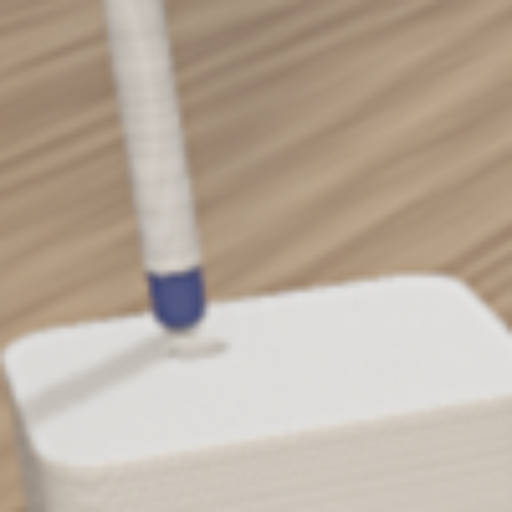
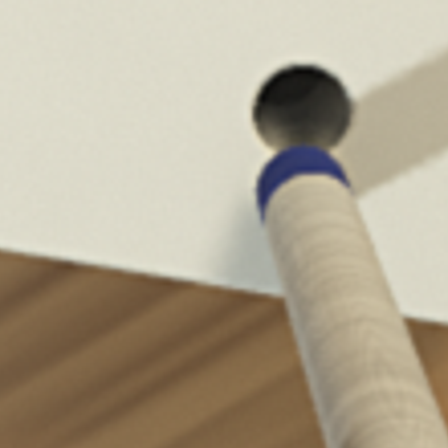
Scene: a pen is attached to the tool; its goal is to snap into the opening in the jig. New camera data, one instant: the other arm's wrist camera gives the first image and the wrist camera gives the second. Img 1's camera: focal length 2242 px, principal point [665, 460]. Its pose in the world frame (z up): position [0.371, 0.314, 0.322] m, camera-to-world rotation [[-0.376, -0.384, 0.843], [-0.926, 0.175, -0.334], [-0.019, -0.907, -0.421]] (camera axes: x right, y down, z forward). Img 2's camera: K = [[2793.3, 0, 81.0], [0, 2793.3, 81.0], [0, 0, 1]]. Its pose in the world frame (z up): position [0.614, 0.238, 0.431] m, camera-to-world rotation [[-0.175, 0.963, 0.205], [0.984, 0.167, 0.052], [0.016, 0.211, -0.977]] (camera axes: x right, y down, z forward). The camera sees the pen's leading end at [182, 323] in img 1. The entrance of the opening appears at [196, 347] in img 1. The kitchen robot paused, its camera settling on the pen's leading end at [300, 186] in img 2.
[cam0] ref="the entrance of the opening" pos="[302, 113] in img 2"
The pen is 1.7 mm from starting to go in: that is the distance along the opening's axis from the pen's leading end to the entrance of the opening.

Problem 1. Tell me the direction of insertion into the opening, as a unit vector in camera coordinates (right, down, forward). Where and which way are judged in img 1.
[0.02, 0.91, 0.42]

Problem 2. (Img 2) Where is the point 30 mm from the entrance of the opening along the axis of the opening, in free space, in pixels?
[341, 207]

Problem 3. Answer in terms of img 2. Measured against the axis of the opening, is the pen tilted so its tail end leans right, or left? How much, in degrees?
right, 1 degree

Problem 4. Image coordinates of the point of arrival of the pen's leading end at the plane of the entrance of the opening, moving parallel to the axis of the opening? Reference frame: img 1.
[183, 334]

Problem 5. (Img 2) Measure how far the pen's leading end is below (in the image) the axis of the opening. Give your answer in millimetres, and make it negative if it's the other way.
5.7

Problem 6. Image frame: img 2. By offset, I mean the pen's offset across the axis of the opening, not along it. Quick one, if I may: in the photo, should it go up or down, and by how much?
Up, 5.7 mm

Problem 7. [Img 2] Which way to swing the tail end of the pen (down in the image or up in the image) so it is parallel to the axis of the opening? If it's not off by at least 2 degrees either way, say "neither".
up

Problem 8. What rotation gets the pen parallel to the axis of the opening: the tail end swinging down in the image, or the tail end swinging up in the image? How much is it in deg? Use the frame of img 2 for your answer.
up, 4 degrees

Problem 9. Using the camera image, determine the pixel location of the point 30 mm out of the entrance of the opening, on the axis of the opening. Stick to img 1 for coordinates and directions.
[172, 136]

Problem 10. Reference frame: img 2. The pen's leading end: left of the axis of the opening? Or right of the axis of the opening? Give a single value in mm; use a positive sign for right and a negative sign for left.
-0.2

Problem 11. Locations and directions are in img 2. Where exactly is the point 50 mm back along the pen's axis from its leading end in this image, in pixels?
[381, 424]

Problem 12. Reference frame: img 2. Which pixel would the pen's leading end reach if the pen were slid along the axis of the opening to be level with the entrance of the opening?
[298, 181]

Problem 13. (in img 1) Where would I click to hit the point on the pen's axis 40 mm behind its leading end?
[137, 37]

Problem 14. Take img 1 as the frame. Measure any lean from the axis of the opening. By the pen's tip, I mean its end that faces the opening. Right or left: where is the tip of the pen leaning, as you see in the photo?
right

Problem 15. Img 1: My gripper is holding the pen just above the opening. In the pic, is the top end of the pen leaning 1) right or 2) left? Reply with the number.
2
